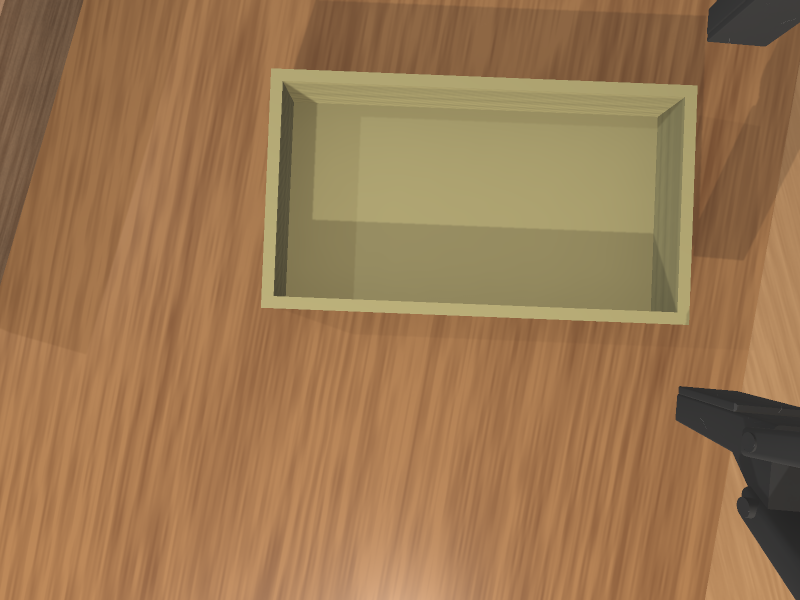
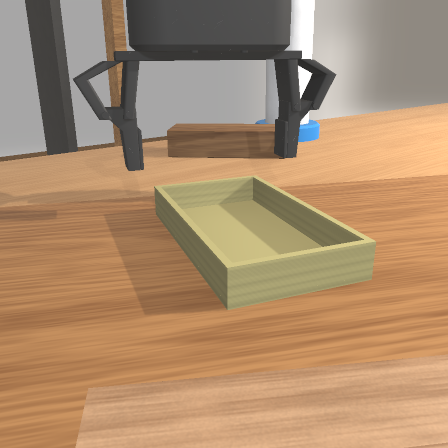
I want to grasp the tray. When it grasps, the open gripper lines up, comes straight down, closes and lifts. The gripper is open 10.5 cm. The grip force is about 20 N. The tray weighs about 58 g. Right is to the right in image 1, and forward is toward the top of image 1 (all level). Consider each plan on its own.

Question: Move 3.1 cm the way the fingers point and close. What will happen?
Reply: It's held firmly, and lifts cleanly.

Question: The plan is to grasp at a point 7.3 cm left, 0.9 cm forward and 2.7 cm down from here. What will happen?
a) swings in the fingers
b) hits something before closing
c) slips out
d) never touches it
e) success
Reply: e

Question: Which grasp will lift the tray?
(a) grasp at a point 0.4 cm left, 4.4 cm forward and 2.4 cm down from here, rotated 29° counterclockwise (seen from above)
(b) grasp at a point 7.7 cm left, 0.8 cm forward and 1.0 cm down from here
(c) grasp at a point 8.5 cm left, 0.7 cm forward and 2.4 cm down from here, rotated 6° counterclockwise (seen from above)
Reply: (c)

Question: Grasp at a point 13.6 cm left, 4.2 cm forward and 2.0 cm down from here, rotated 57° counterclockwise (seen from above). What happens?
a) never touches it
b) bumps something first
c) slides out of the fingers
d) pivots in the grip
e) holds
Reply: e

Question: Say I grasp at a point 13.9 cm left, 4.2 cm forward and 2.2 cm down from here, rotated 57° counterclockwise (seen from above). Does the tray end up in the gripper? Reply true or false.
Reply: true

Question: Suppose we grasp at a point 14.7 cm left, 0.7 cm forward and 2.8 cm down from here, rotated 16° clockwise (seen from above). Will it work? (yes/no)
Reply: no

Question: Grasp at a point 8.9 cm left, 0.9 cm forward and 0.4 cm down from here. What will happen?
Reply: The fingers miss it, and close on air.
